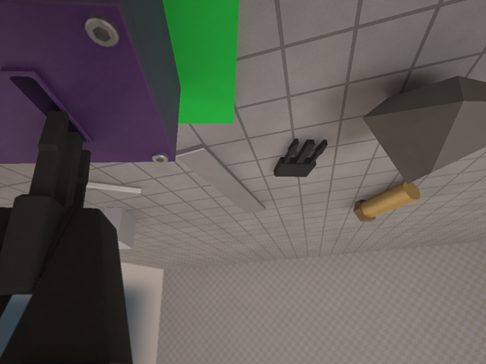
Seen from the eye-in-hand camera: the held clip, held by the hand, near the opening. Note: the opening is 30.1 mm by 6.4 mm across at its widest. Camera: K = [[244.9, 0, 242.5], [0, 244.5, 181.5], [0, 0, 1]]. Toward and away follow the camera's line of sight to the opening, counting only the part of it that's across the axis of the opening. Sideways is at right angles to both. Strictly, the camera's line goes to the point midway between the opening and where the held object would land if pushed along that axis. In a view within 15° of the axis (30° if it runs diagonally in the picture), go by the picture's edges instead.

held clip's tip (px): (72, 135)
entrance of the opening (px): (54, 114)
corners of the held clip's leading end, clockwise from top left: (47, 110), (66, 112), (91, 153), (77, 153)
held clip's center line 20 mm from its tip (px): (63, 186)
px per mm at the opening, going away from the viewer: 1.7
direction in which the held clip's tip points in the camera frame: [-0.11, -0.91, 0.39]
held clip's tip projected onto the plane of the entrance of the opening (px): (73, 132)
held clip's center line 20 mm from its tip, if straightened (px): (57, 185)
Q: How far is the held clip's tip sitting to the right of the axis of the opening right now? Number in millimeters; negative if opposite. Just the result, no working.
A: 6
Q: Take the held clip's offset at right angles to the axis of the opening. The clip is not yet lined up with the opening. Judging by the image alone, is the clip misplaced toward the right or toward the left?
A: Toward the right
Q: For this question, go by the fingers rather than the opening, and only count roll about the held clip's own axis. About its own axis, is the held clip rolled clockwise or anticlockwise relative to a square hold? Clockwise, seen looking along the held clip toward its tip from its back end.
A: clockwise
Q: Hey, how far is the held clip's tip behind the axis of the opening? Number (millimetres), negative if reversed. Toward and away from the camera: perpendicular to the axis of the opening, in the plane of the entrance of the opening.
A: 7
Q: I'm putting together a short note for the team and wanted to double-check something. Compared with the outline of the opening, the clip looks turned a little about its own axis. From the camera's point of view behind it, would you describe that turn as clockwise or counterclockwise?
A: Clockwise
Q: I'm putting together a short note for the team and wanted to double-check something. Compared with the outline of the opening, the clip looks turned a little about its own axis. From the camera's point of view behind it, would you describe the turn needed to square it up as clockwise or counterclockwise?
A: Counterclockwise
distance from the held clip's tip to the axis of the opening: 9 mm
